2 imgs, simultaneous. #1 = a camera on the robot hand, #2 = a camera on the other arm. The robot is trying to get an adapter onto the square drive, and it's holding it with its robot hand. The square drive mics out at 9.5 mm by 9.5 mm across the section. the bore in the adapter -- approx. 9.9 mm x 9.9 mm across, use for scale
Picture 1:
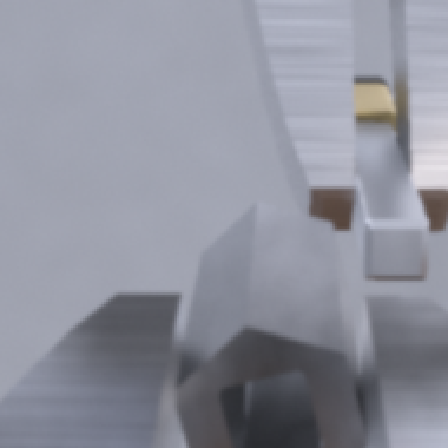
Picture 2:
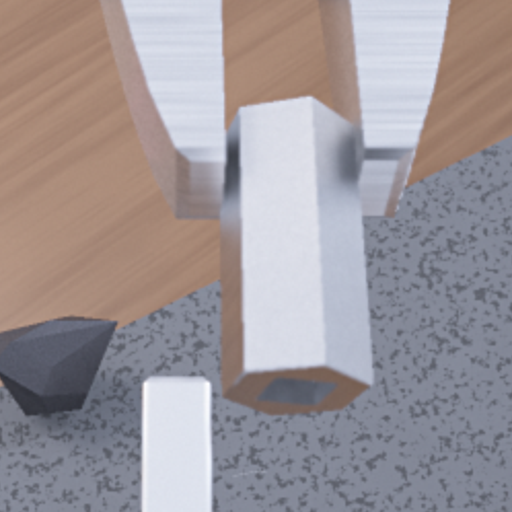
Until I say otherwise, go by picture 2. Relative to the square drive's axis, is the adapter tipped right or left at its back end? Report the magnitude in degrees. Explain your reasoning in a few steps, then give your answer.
Leading end at [296, 392]
30 mm back along its center line: [289, 217]
If it were straight, that would be at [288, 217]
The difference has a component of 1.4 px right
At about 6.26 px/mm, that's 1.4 / 6.26 = 0.2 mm
Its back end leans asin(0.2 / 30) = 0° that way
So: 0 degrees
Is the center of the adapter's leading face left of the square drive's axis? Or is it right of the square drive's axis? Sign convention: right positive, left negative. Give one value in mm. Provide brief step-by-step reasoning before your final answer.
Leading end at [296, 392], square drive at [176, 386]
Gap along the axis ≈ 0.4 mm
Pushed straight on, it lands at [296, 394]
Its miss has a component of 119.5 px right
Scale that way ≈ 6.79 px/mm
Offset = 119.5 / 6.79 = 17.6 mm
So: 17.6
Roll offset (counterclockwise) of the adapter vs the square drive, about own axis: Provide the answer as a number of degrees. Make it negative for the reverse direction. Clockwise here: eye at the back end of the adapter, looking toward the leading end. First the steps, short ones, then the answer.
Across its leading end, its midline runs from [233, 385] to [358, 398]
Matched to the square drive, that would run from [230, 391] to [362, 392]
So it's rolled about 15° counterclockwise
So: 15
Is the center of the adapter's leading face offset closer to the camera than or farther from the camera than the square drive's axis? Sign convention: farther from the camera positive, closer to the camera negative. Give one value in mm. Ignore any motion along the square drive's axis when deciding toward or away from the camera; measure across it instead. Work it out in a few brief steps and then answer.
Picture 2: leading end at [296, 392], square drive at [176, 386]
Picture 1: leading end at [276, 272], square drive at [396, 252]
Let g be the gap along the axis, d the offset away from picture 2's camera, and s the offset to the right in picture 2
s ≈ 17.6 mm
In picture 2 it looks -0.8 mm out along the axis: 0.93 g - 0.36 d + 0.02 s = -0.8
In picture 1 it looks -1.5 mm out along the axis: 0.35 g + 0.88 d - 0.31 s = -1.5
Solving: g = 0.4 mm, d = 4.3 mm
So: 4.3
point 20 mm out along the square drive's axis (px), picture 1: [410, 304]
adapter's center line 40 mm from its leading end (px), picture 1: [271, 397]
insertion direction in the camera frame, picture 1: [0.00, -0.18, 0.98]
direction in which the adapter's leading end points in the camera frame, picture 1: [0.01, -0.18, 0.98]
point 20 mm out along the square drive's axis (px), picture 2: [176, 265]
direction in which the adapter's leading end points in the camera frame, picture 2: [-0.01, 0.92, -0.40]
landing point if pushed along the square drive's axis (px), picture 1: [276, 271]
